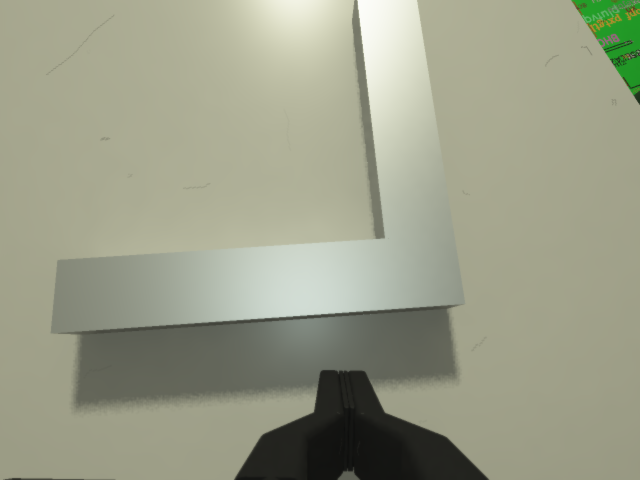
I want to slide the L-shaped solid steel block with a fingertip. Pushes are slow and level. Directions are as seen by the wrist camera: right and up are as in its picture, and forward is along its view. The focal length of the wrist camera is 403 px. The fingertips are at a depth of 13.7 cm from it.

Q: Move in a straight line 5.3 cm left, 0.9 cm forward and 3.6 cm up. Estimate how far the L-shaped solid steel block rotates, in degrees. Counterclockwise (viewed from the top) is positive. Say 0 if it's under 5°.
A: -14

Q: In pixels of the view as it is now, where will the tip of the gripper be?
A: (193, 288)
